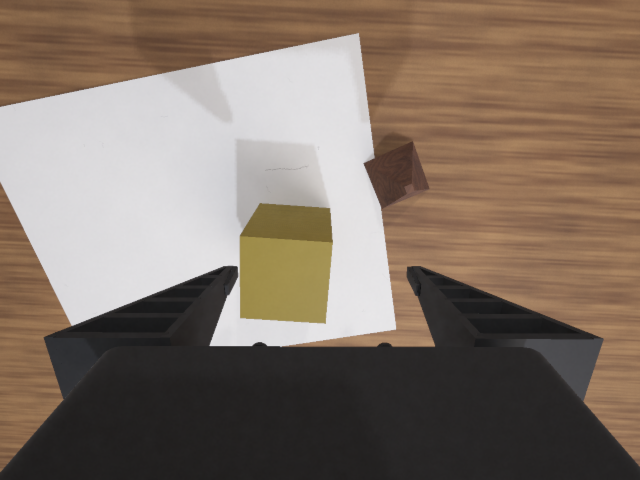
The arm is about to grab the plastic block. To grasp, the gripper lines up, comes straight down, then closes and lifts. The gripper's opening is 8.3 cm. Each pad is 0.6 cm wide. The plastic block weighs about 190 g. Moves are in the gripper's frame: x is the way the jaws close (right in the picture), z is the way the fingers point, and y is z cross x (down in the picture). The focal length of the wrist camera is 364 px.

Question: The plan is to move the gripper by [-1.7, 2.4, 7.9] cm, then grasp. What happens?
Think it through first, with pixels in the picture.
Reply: Open fingertips: [241, 253] and [357, 253]
Their height above the table: 2.4 cm
Way in: clear.
The fingers overlap it by 4.8 cm from their tips.
Width at the pads: 5.3 cm
Once gripped, the pads press on it head-on.
Weight: about 190 g
Center of mass: [289, 257], 0.3 cm horizontally from the middle of where it's gripped
The pads can hold that.
Answer: It's held firmly, and lifts cleanly.

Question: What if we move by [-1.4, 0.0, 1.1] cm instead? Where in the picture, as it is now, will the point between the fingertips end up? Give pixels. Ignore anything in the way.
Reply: [295, 262]

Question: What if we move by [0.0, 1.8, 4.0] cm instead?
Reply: [322, 270]
